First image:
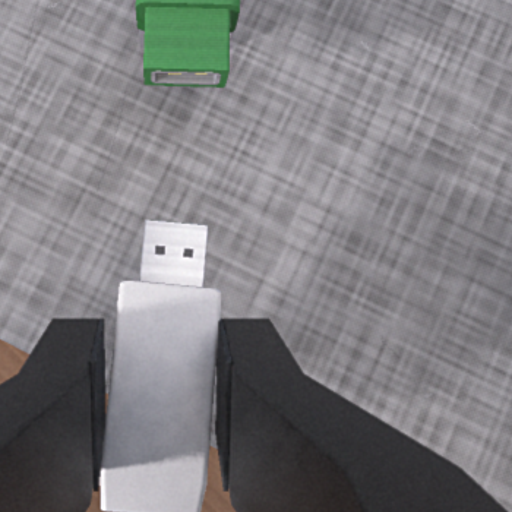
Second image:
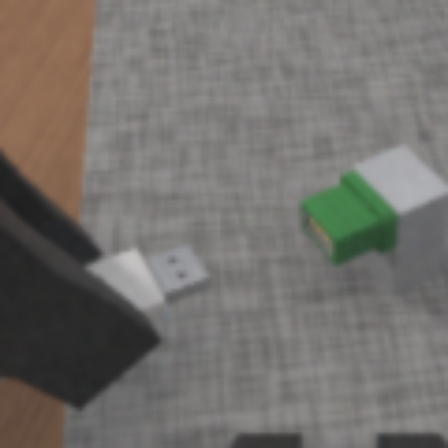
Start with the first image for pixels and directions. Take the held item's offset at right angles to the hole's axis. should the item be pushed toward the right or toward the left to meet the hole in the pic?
toward the right
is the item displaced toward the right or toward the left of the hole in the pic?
toward the left
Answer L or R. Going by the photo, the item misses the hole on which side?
L
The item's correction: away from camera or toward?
Away from the camera.
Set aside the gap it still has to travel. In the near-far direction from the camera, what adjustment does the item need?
Move it farther from the camera.
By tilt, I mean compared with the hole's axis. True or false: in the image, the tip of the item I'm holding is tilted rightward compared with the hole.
True
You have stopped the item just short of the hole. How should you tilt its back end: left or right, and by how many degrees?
Right, 4°
